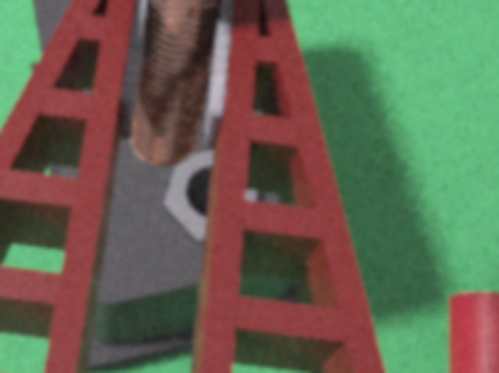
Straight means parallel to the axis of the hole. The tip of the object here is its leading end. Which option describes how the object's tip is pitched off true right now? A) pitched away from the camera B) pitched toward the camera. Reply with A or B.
B
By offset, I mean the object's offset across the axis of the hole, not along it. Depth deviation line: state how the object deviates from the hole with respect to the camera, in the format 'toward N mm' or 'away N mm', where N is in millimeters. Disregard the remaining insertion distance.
toward 13.3 mm
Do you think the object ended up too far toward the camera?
Yes
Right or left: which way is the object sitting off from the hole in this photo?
left
